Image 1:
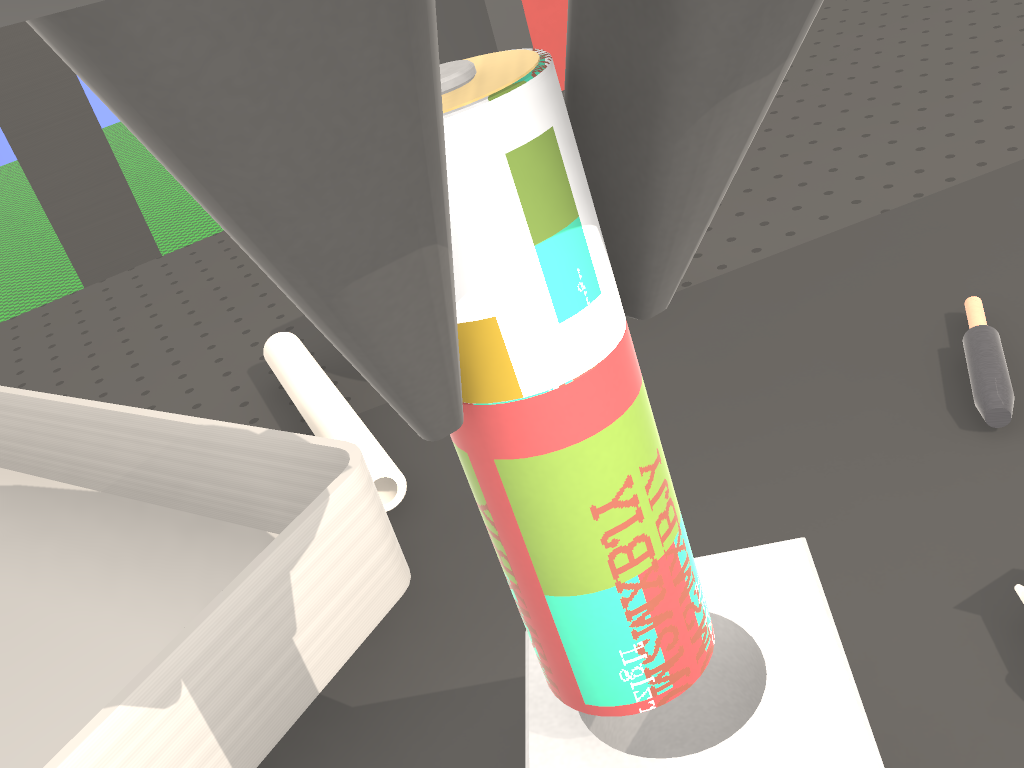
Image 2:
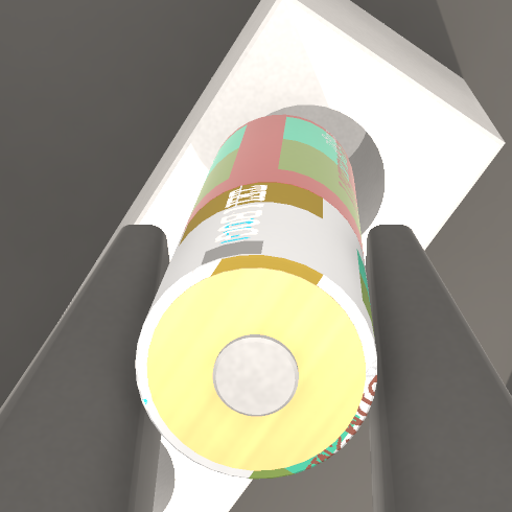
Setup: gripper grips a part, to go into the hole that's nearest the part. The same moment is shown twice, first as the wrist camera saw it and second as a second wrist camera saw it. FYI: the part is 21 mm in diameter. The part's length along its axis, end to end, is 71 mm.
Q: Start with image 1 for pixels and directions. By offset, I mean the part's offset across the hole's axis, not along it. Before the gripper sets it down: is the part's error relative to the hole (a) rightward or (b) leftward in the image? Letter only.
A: b
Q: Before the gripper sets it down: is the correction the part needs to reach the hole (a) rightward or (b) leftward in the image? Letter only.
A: a
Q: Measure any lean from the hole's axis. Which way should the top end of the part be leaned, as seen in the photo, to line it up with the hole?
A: Right
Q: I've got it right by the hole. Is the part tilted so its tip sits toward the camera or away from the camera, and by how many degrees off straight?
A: Tip toward the camera, 2.6°
